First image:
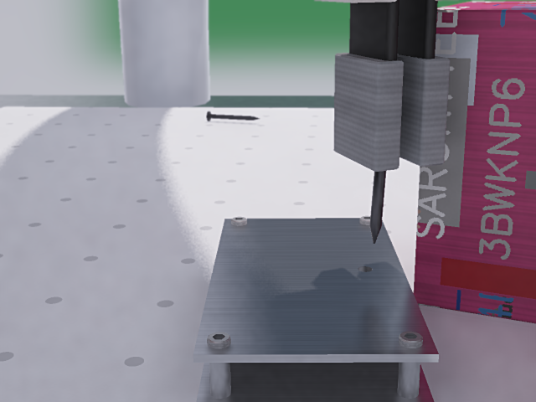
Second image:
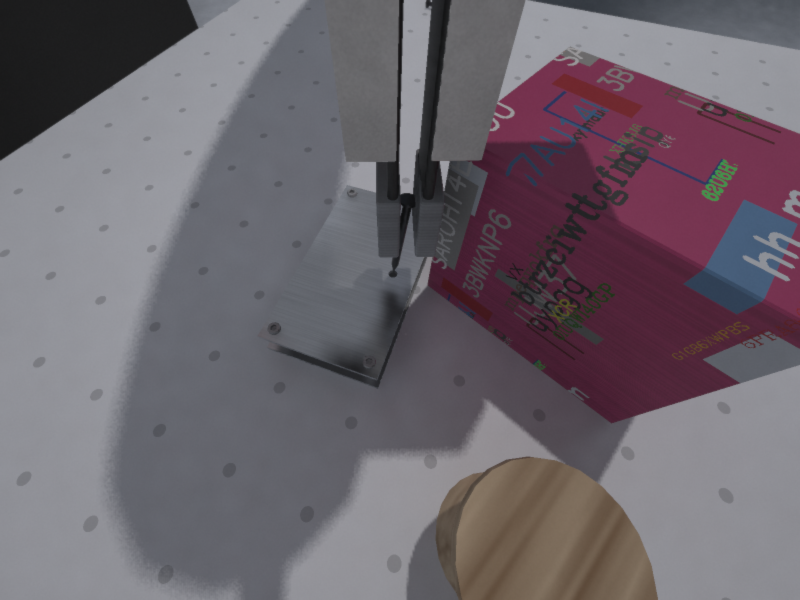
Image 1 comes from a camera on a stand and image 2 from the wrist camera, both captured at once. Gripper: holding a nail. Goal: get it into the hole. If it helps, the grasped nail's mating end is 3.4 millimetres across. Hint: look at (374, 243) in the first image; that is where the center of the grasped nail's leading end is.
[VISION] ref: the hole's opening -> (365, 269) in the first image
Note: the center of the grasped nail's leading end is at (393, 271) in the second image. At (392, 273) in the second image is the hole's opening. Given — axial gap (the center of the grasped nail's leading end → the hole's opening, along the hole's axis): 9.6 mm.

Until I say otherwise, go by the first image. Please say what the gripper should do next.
Tilt the nail's upper end 3° to the left and 11° nearer to the camera, pivoting on its tip. Shift the nail 2.3 mm to the left and 4.1 mm further from the camera. Then push it straight in.
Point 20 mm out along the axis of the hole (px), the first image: (367, 204)
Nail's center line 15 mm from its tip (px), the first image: (378, 191)
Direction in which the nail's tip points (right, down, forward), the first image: [-0.07, 0.99, 0.11]
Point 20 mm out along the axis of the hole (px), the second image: (393, 248)
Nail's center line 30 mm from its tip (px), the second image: (404, 219)
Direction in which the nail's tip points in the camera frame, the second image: [-0.13, 0.61, 0.78]
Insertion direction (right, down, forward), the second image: [0.00, 0.50, 0.87]
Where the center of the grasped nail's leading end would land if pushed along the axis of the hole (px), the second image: (393, 282)
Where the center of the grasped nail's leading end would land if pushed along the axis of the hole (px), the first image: (373, 275)
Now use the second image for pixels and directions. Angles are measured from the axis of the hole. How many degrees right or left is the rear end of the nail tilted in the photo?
8° right.
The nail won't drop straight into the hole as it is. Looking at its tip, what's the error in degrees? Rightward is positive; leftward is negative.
-8°
